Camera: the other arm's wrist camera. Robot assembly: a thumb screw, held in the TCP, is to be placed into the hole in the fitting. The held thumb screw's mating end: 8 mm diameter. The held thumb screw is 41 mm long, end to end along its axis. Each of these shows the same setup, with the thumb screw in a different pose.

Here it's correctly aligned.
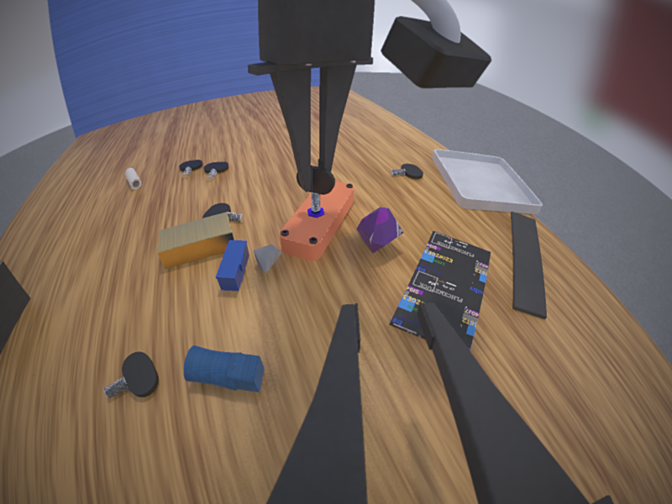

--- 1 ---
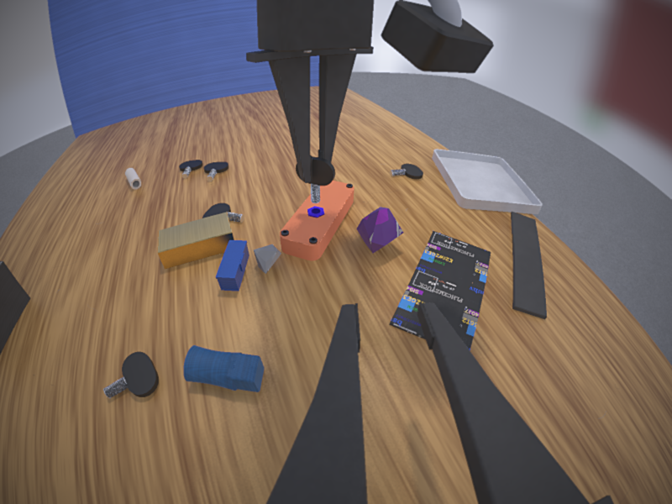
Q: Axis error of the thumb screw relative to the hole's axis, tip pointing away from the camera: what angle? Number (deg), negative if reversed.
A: 0
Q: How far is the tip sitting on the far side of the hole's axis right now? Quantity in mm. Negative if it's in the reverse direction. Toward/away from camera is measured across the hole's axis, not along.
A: -0.1

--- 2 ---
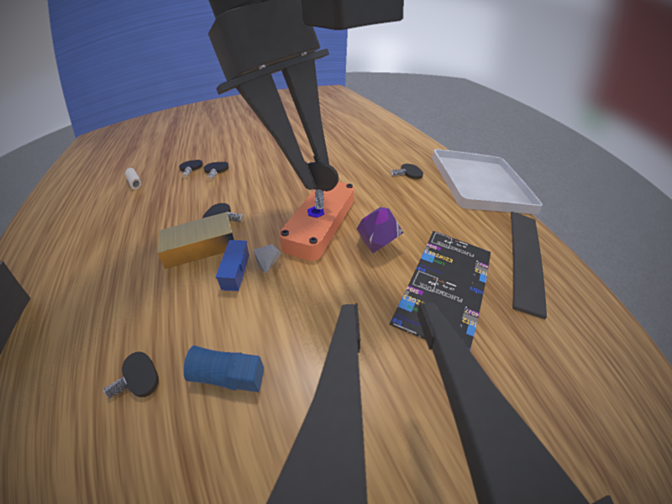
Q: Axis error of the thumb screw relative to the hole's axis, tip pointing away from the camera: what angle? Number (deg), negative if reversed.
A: -5
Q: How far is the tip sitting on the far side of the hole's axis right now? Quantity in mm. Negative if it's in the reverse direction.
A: 1.9

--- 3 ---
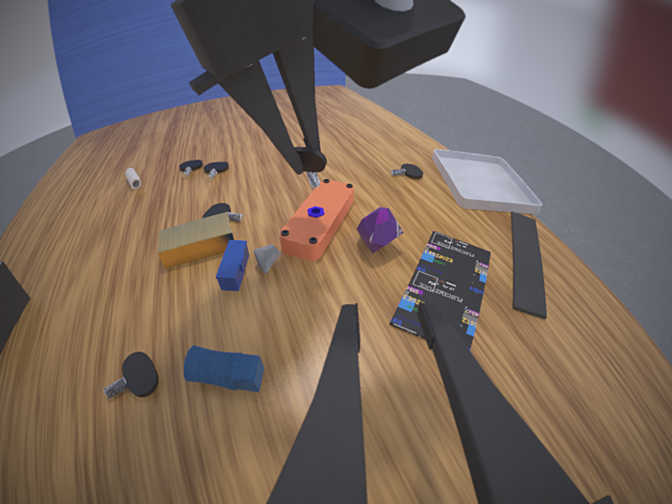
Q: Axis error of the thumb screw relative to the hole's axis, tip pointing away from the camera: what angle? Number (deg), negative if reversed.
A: 16
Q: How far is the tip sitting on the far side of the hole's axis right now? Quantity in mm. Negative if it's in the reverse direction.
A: 3.9

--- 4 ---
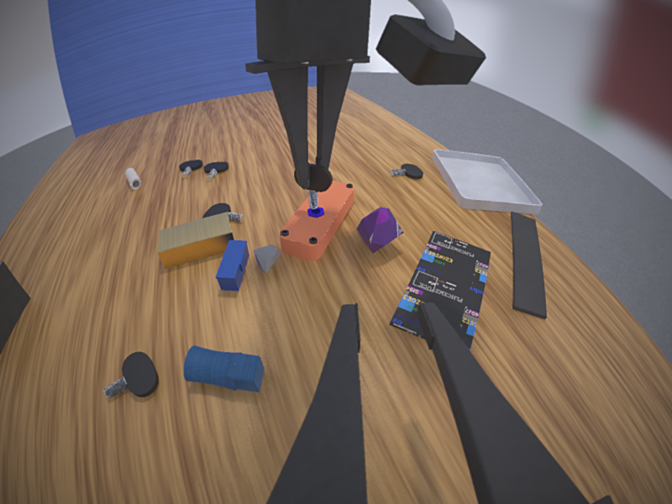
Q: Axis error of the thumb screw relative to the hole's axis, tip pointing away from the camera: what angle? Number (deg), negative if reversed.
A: 0
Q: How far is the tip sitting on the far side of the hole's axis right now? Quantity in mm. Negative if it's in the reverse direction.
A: 3.1

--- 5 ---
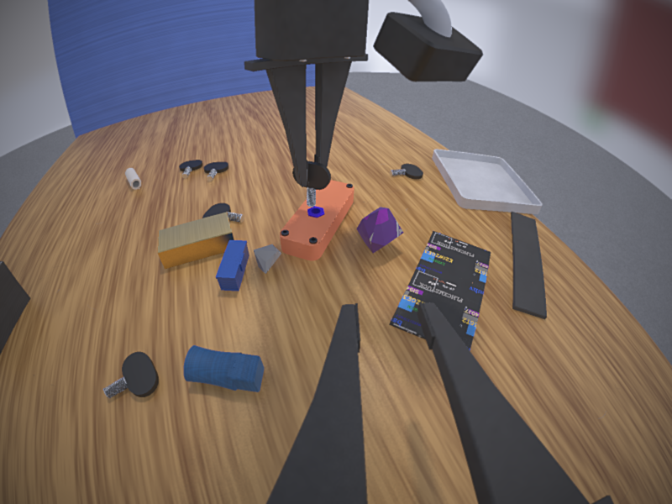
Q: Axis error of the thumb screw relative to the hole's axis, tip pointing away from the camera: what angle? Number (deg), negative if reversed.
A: -1
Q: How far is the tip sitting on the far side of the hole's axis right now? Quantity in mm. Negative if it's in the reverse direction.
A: 4.3
